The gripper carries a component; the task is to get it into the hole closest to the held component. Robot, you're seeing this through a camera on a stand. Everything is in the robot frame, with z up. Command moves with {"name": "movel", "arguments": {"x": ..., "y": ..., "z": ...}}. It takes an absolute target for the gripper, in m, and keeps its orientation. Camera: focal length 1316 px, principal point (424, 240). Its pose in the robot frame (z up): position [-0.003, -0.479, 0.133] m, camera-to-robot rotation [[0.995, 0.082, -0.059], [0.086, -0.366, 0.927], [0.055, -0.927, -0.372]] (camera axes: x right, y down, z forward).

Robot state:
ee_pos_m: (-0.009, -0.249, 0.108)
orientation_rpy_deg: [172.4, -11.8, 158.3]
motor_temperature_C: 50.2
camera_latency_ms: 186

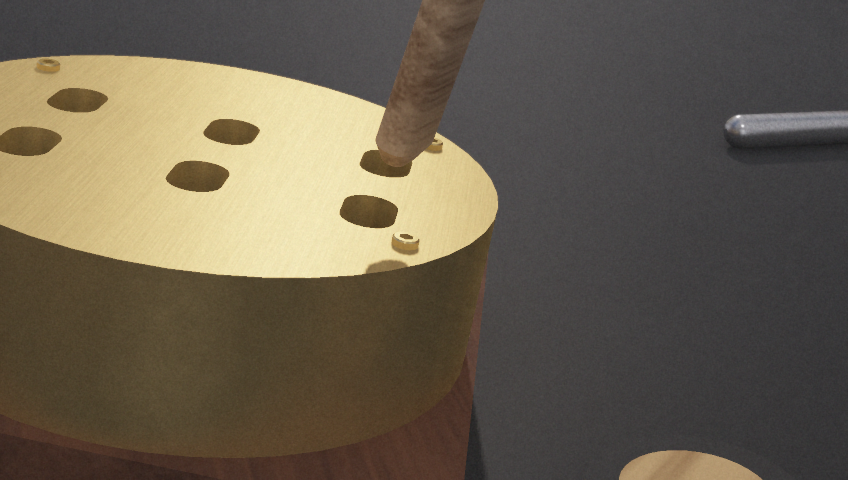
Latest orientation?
[172.4, -11.8, 158.3]

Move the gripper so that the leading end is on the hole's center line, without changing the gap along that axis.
{"name": "movel", "arguments": {"x": -0.013, "y": -0.247, "z": 0.108}}
